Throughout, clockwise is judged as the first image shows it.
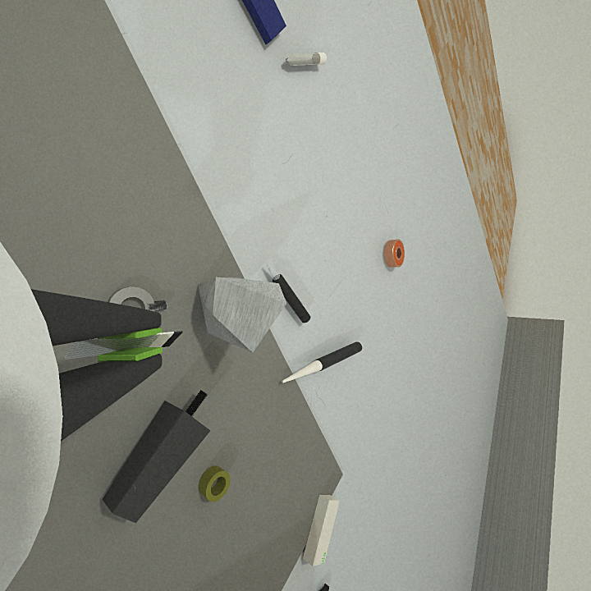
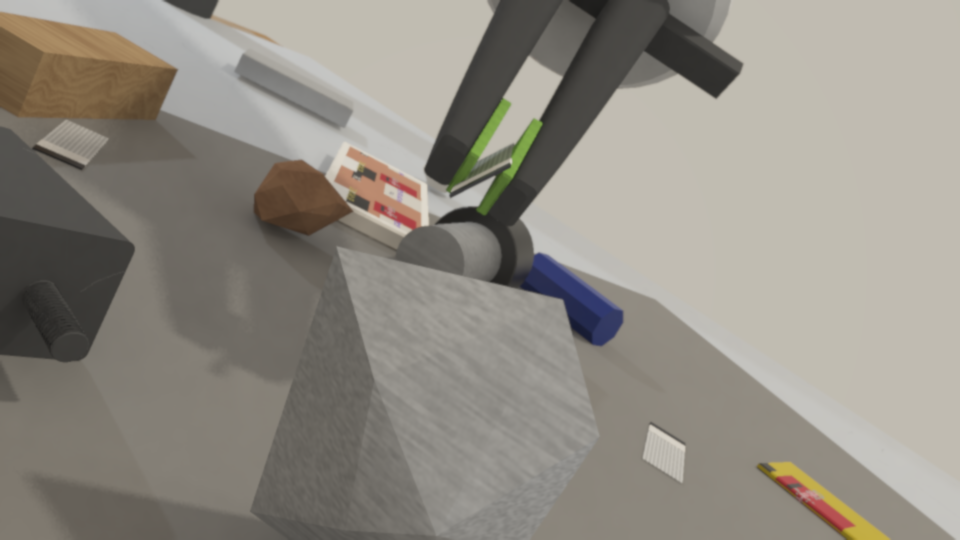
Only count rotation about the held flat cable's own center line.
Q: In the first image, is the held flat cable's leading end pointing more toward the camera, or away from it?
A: Away

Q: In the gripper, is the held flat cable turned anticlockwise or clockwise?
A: Anticlockwise

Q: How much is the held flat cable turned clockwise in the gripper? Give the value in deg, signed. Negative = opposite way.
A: -30.2
